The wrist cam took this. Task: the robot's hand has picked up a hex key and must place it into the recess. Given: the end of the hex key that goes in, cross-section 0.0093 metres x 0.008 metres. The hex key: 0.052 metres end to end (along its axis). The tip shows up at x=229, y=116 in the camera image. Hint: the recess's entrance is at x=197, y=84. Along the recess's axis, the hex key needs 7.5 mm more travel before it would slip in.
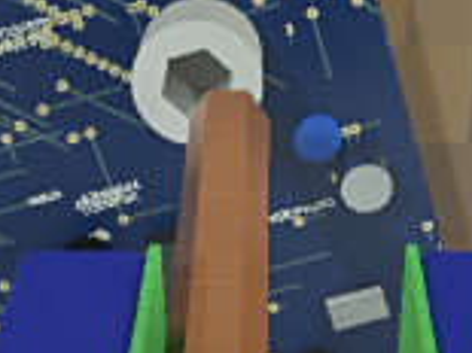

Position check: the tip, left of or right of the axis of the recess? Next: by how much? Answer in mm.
right, 4.2 mm
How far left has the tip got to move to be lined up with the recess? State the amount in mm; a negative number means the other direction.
4.2
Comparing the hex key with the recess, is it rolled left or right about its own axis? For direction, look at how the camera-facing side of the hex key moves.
right
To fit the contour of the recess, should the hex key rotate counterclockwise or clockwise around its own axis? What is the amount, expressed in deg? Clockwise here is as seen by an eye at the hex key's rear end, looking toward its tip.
counterclockwise, 15.9°
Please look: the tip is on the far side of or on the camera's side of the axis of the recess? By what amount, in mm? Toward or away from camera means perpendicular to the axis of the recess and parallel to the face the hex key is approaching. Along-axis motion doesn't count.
far side, 1.1 mm
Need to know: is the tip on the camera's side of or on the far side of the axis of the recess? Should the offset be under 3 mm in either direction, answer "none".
none
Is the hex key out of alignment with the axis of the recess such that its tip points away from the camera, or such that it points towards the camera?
towards
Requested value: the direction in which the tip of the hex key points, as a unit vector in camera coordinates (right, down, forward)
[-0.01, -0.59, 0.81]
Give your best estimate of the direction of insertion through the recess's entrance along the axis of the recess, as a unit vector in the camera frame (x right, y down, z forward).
[-0.03, -0.36, 0.93]
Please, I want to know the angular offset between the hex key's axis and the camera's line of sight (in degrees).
34.7°
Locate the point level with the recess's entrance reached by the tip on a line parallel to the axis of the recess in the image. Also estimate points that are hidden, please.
x=230, y=95
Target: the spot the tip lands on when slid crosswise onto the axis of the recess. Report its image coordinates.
x=194, y=103
